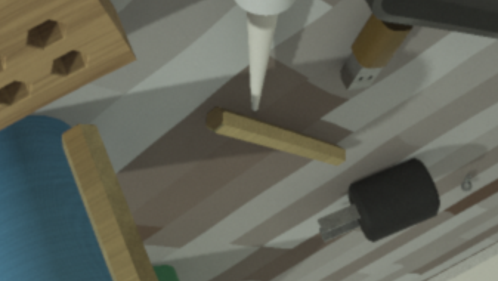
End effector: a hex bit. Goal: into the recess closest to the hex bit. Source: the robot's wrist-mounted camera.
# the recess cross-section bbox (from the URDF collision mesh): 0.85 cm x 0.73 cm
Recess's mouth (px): [70, 64]
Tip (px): [78, 133]
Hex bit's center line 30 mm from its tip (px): [130, 268]
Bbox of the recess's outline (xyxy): [52, 51, 88, 76]
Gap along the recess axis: 16 mm
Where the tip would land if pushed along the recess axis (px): [56, 70]
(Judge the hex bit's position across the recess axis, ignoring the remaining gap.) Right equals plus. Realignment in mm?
3 mm
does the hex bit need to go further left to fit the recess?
no
